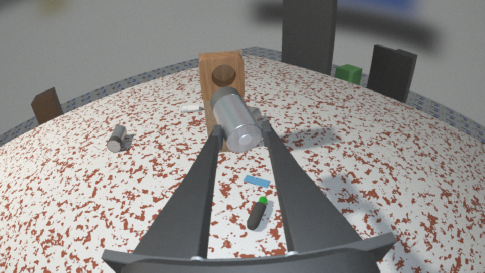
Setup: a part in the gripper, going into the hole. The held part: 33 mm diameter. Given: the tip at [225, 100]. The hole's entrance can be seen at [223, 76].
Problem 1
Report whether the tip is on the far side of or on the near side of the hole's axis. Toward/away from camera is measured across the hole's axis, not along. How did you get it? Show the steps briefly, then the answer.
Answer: Tip at [225, 100], hole at [223, 76]
Gap along the axis ≈ 73.5 mm
Pushed straight in, it lands at [222, 78]
Its miss has a component of 1.9 px to the far side
Scale that way ≈ 0.7 px/mm
Offset = 1.9 / 0.7 = 2.7 mm
Answer: far side
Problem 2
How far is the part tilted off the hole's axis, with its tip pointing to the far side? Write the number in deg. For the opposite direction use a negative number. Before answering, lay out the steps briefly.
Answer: Tip at [225, 100]
50 mm back along its center line: [241, 130]
If it were straight, that would be at [227, 124]
The difference has a component of 9.3 px to the far side
At about 0.99 px/mm, that's 9.3 / 0.99 = 9.4 mm
Its rear end leans asin(9.4 / 50) = 11° that way, so its tip points to the near side
Answer: -11
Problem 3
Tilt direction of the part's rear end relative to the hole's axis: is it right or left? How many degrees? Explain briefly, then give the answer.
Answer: Tip at [225, 100]
50 mm back along its center line: [241, 130]
If it were straight, that would be at [227, 124]
The difference has a component of 12.8 px right
At about 1.16 px/mm, that's 12.8 / 1.16 = 11.0 mm
Its rear end leans asin(11.0 / 50) = 13° that way, so its tip points left
Answer: 13° right
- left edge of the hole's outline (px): [211, 77]
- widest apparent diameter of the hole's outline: 25 px
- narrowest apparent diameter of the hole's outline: 23 px
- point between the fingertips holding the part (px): [242, 130]
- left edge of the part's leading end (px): [209, 104]
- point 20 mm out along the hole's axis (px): [224, 81]
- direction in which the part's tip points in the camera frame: [-0.34, -0.66, 0.67]
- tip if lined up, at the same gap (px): [226, 97]
